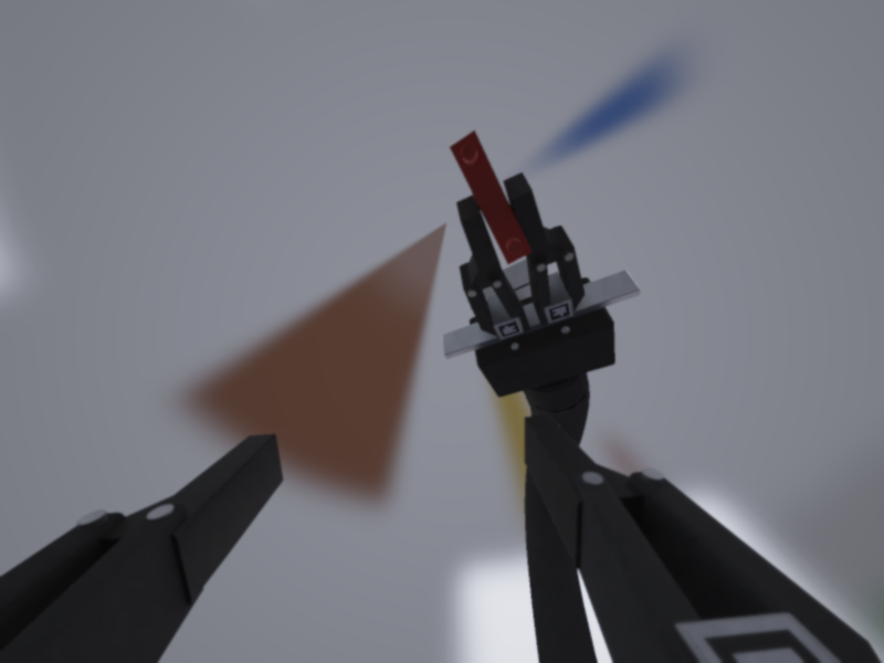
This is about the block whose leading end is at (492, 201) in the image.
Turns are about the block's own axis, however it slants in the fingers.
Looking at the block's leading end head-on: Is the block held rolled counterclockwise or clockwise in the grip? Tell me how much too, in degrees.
counterclockwise, 7 degrees
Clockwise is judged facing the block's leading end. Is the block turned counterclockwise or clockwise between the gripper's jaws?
counterclockwise
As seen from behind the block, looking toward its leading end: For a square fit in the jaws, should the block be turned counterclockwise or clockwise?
counterclockwise
